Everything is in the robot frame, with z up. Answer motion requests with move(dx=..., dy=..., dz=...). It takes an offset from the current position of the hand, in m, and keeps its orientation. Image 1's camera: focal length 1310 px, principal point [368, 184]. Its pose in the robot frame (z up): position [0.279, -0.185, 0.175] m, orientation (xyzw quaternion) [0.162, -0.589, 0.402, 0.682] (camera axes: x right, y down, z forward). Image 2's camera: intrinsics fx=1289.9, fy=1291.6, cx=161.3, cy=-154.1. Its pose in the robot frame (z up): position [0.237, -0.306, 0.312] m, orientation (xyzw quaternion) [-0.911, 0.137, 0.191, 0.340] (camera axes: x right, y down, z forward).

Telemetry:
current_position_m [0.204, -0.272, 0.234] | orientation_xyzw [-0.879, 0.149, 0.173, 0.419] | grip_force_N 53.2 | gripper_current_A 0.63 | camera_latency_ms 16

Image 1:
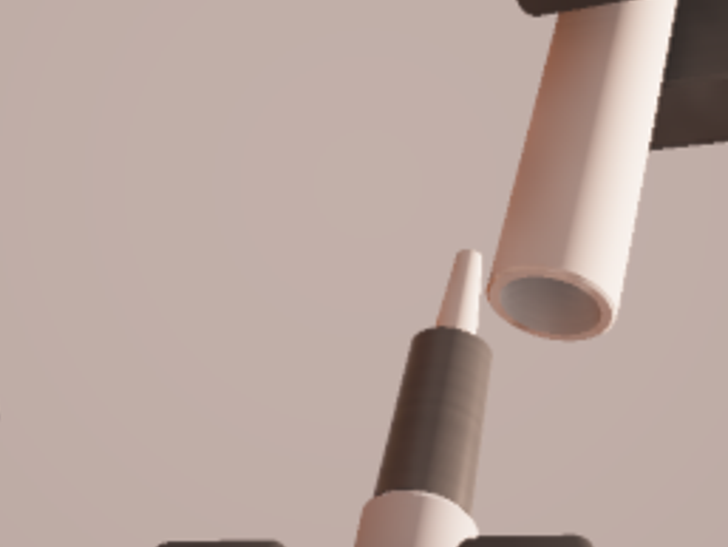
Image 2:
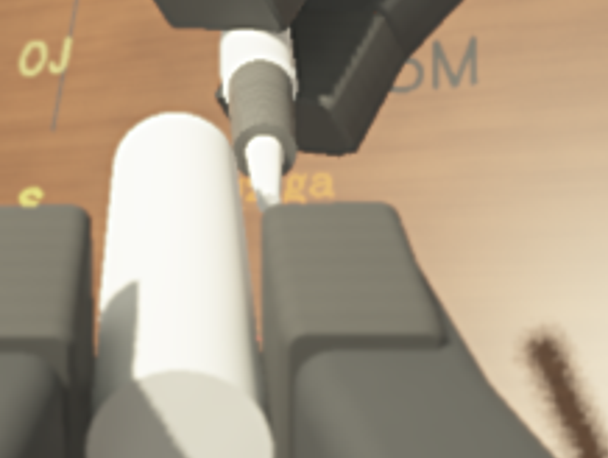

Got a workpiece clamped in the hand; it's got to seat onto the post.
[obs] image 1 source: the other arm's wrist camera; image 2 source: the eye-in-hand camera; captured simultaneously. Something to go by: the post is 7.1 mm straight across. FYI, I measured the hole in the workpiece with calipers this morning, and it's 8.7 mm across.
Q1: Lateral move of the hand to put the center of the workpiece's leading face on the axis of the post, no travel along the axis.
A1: move(dx=0.006, dy=-0.003, dz=-0.006)
